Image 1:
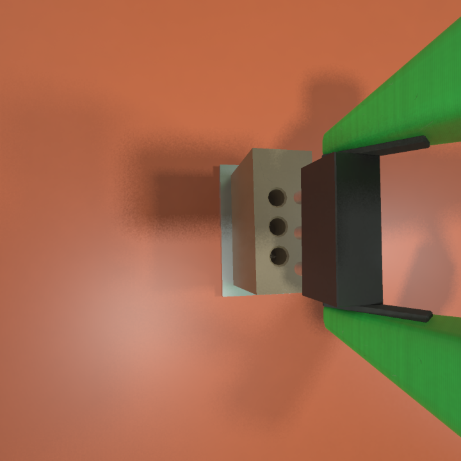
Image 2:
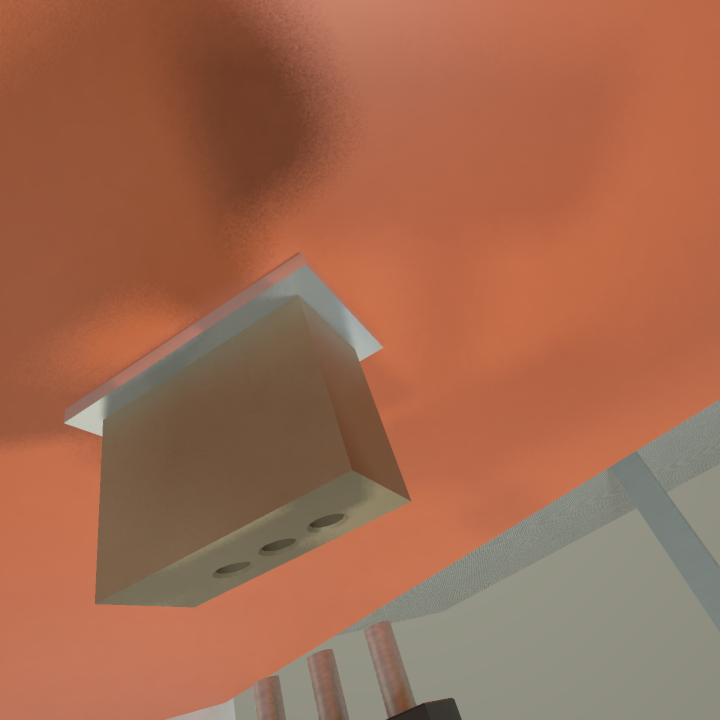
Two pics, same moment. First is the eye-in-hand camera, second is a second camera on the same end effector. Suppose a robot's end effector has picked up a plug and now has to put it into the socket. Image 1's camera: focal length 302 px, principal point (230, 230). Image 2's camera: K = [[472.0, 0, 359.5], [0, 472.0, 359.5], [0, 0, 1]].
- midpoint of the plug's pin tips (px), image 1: (300, 232)
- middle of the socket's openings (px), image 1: (278, 226)
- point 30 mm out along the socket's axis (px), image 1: (312, 217)
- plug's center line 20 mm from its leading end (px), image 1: (335, 230)
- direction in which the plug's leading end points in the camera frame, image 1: [-0.25, 0.04, 0.97]
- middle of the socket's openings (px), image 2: (279, 547)
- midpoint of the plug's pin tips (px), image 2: (319, 654)
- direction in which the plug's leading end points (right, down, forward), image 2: [-0.30, -0.71, 0.64]
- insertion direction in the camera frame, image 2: [-0.28, -0.76, 0.59]
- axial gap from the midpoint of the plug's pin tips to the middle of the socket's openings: 21 mm
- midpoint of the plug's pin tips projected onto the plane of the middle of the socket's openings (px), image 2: (296, 539)
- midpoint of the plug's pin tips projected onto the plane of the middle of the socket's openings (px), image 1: (278, 236)
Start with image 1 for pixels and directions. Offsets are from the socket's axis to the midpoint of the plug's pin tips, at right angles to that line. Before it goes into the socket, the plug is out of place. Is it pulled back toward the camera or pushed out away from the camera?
Pulled back
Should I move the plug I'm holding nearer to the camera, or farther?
I should move it farther.
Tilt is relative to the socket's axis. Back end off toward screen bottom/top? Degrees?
Toward screen bottom, 3.1°
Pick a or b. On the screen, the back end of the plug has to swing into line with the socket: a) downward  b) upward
b
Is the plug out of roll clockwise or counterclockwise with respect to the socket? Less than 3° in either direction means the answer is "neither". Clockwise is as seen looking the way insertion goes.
neither
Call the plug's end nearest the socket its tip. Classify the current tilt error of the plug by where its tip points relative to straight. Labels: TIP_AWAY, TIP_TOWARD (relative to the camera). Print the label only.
TIP_TOWARD
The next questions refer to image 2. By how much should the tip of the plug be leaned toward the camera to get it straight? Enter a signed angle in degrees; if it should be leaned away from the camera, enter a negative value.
3.8°
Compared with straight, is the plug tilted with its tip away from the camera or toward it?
It's tilted with its tip away from the camera.
